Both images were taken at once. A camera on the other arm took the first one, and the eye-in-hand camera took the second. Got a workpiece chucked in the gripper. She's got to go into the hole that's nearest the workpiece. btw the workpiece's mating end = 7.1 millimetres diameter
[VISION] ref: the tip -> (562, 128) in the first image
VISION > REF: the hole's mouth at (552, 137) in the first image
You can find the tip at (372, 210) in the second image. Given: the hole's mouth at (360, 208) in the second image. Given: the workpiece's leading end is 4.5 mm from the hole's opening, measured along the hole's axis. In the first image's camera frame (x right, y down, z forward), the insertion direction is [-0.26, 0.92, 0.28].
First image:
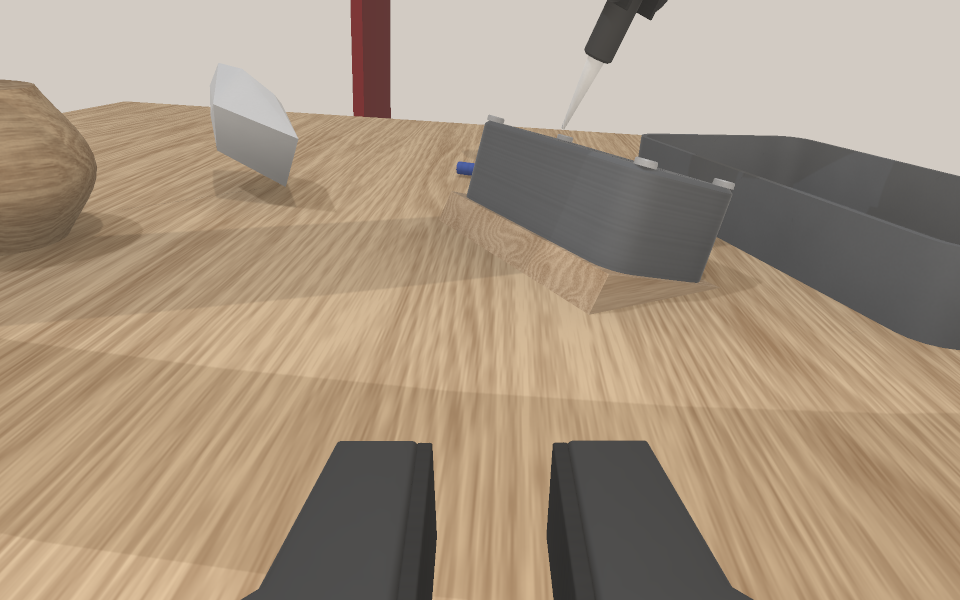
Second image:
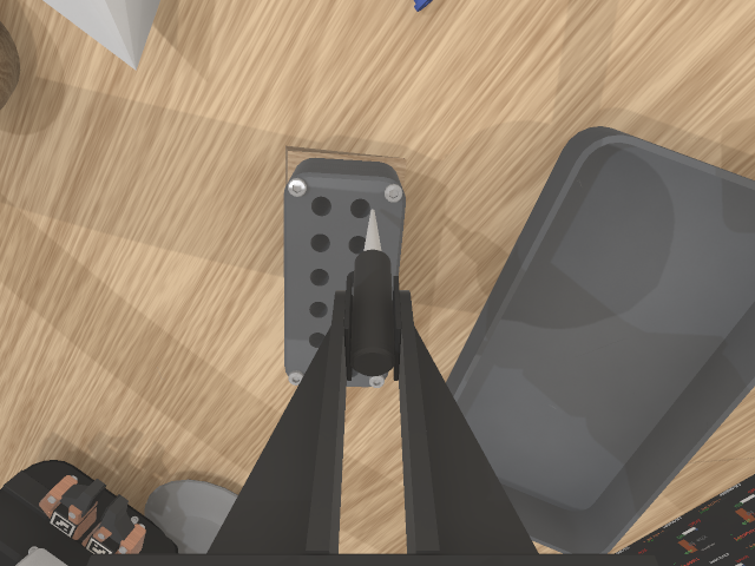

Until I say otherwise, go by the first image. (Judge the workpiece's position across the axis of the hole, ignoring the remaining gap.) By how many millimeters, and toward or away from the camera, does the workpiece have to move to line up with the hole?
3.3 mm toward the camera.

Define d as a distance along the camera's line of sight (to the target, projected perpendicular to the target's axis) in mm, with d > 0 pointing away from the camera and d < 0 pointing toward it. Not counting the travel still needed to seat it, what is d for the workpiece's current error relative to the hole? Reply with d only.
3.3

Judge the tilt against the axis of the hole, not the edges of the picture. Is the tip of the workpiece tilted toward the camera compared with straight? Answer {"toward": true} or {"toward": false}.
{"toward": false}

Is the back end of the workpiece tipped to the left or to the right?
right

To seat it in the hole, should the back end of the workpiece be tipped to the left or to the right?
left
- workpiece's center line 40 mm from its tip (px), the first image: (608, 34)
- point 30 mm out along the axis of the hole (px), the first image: (573, 63)
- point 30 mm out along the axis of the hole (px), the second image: (361, 234)
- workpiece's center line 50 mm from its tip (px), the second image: (372, 303)
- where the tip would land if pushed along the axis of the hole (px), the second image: (372, 207)
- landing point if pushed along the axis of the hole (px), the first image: (559, 139)

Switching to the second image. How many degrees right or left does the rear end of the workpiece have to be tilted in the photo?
3.2° right.
